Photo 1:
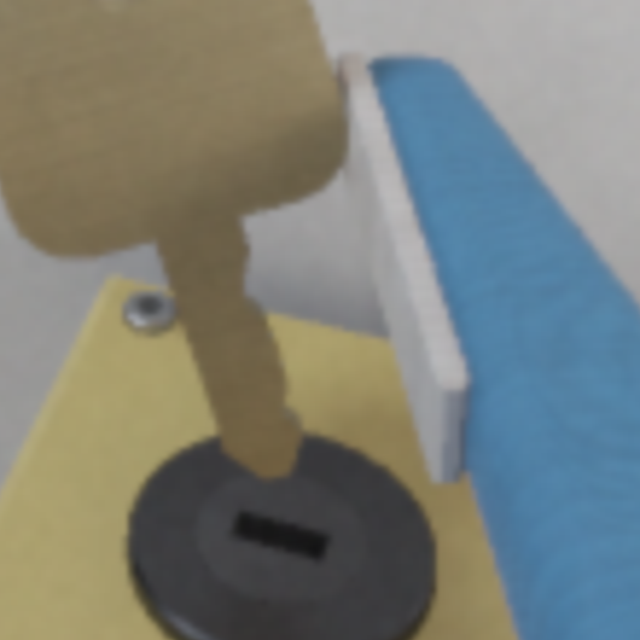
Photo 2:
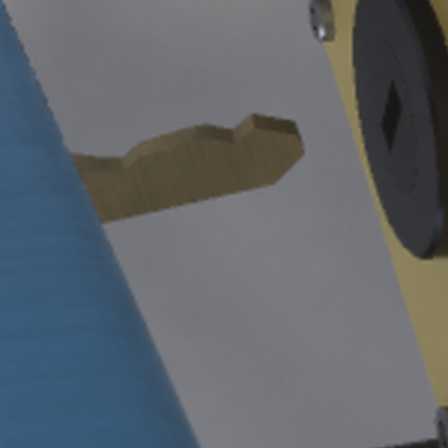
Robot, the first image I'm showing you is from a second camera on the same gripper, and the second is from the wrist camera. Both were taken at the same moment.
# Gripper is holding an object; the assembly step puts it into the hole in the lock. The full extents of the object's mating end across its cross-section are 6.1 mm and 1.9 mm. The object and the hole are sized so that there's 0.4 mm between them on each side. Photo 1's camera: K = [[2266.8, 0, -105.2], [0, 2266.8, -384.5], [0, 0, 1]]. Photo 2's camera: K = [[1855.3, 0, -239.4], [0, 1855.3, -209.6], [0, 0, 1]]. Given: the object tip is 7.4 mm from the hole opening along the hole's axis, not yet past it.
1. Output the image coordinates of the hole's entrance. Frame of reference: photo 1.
(280, 535)
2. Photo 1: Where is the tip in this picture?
(276, 467)
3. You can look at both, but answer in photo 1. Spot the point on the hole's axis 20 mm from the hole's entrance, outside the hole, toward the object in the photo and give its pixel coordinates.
(284, 316)
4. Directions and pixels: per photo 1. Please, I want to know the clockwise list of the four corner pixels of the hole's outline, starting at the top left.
(238, 510), (331, 535), (322, 562), (228, 536)
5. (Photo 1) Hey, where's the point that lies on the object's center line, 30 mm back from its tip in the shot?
(155, 98)
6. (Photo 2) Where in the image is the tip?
(300, 137)
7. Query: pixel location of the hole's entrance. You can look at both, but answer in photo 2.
(392, 115)
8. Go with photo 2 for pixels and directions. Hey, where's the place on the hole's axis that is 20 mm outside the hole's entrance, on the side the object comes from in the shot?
(135, 142)
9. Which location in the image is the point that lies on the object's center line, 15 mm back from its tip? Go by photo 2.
(114, 181)
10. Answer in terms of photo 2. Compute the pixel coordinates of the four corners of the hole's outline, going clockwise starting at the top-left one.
(393, 77), (402, 106), (390, 153), (381, 125)
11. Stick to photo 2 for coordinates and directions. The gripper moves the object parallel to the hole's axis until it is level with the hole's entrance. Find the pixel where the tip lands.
(395, 127)
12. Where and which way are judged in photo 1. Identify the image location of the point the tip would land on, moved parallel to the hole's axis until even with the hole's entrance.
(275, 546)
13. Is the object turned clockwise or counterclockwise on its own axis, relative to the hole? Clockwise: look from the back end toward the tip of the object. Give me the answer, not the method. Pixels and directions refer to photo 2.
counterclockwise
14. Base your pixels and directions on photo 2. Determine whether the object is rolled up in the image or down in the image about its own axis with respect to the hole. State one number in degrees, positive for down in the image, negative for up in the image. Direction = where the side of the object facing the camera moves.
-23
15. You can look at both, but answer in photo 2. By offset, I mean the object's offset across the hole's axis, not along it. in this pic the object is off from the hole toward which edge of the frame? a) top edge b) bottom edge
b
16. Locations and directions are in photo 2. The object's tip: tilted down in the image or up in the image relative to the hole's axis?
up
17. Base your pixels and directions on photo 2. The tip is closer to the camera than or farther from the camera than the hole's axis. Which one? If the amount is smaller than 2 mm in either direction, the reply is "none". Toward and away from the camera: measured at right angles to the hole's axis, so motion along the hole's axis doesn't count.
none
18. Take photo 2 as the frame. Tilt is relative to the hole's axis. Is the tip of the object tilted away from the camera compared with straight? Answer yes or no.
no
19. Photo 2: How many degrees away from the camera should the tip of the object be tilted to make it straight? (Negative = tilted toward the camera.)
16°
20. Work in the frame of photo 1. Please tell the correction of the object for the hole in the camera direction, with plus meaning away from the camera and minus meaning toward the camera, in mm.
+1.0 mm
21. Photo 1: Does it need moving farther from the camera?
Yes.
